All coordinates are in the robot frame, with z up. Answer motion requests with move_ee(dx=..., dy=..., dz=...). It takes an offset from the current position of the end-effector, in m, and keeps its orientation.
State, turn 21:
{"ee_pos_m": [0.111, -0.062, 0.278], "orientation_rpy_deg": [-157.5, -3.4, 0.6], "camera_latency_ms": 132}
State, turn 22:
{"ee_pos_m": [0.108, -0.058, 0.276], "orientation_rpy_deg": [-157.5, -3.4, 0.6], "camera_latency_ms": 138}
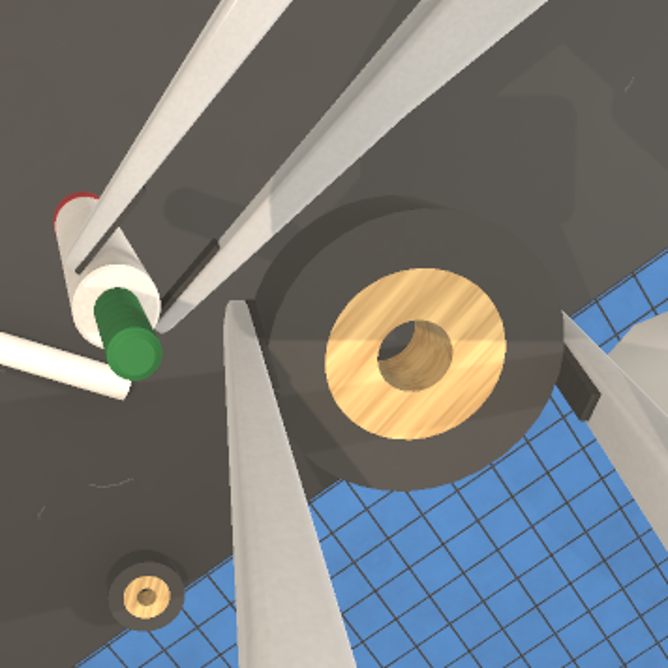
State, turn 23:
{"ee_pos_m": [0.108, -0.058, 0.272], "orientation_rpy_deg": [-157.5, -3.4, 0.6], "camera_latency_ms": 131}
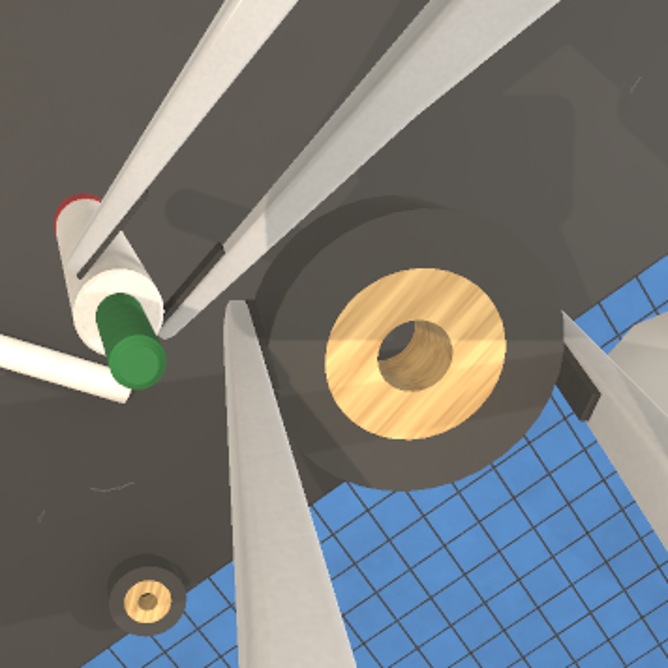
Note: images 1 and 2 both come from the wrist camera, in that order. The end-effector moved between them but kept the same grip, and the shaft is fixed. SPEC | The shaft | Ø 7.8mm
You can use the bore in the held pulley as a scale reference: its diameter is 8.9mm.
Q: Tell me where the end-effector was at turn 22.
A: [0.108, -0.058, 0.276]
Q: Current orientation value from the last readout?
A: [-157.5, -3.4, 0.6]
